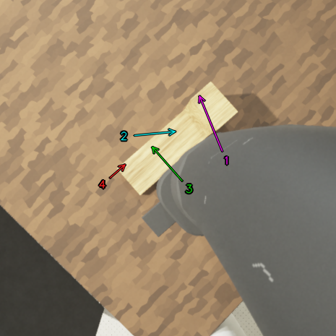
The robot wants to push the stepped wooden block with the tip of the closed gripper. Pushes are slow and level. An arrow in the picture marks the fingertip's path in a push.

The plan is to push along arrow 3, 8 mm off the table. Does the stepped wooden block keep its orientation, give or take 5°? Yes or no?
No
